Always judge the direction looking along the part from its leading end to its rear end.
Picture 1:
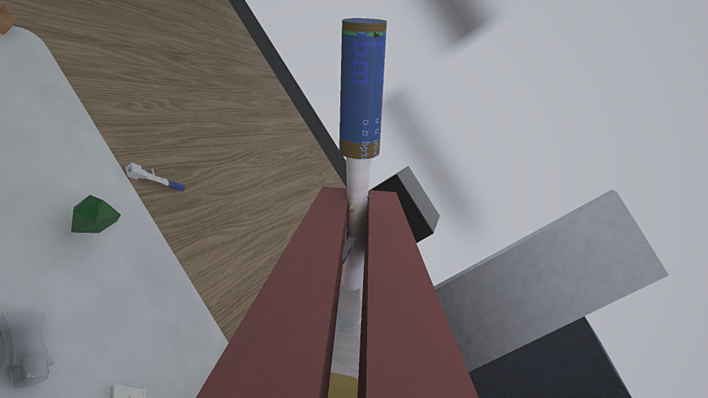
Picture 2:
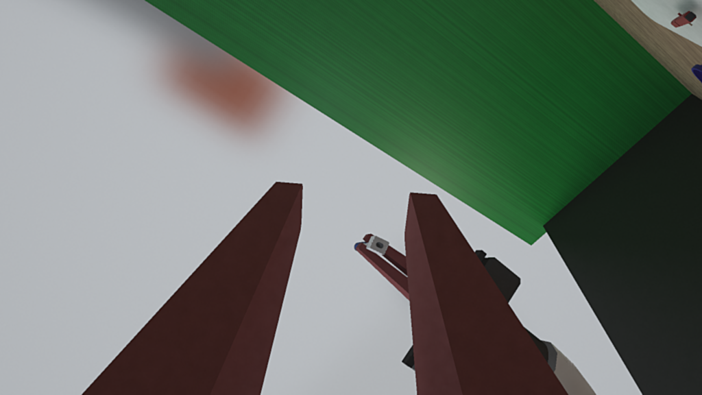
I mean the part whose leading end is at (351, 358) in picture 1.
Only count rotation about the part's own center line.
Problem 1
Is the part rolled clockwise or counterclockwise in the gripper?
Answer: Counterclockwise

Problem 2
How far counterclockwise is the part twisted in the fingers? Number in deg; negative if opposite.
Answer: 12.2
